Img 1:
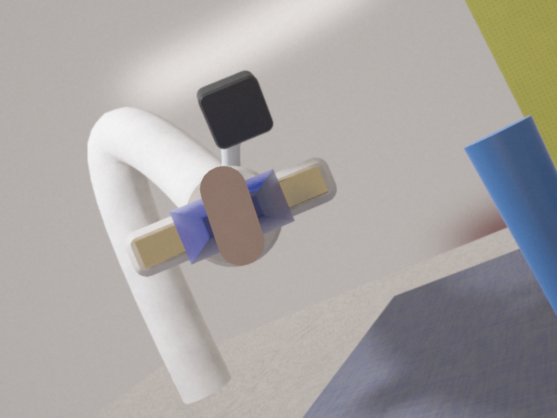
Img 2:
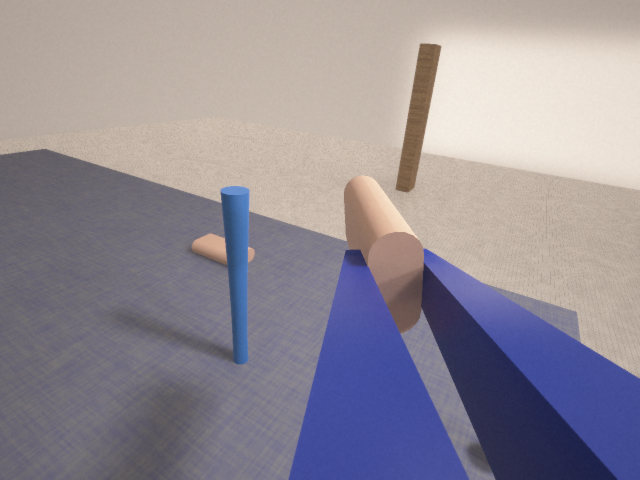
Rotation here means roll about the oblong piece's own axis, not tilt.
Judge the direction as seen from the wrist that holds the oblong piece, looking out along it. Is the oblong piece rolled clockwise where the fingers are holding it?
No
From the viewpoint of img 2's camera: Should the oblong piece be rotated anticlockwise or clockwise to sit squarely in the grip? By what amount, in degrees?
Clockwise, 4.3°
